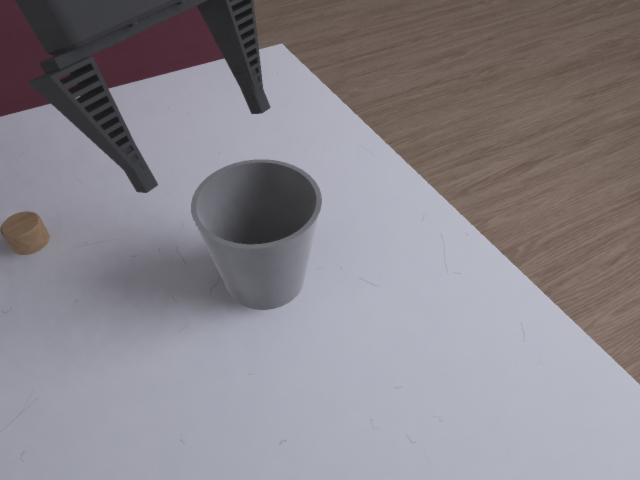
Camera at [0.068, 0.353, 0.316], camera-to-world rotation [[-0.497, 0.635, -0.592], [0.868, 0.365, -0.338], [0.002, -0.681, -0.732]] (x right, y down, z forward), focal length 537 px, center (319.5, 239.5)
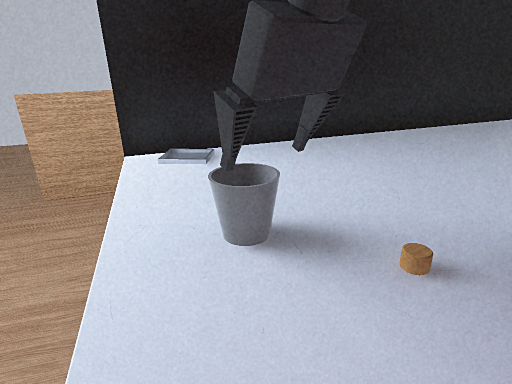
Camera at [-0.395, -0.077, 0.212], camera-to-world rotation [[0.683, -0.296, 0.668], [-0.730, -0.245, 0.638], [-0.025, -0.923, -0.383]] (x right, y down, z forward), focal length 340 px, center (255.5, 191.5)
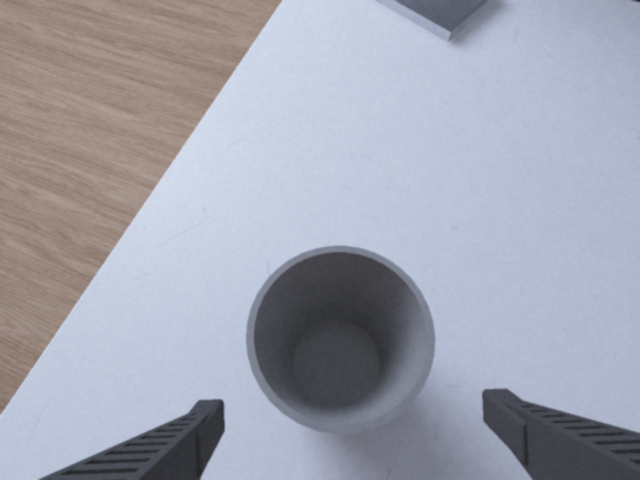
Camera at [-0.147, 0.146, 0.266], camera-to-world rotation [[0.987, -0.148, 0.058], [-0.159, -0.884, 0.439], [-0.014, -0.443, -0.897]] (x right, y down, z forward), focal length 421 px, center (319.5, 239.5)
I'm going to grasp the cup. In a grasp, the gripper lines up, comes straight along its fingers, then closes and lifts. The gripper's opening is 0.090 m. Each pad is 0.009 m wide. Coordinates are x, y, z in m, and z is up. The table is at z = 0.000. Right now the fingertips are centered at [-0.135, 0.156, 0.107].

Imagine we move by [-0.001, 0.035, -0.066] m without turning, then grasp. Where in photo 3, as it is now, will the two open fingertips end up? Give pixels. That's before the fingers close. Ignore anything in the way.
[246, 353] and [417, 347]

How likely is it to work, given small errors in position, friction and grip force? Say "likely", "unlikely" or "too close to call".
likely

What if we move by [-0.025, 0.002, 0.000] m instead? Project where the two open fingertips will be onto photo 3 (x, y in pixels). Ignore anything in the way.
[153, 423] and [412, 413]

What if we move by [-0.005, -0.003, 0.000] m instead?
[209, 427] and [469, 417]

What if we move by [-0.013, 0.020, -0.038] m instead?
[211, 379] and [411, 371]

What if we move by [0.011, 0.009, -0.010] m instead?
[257, 386] and [492, 377]
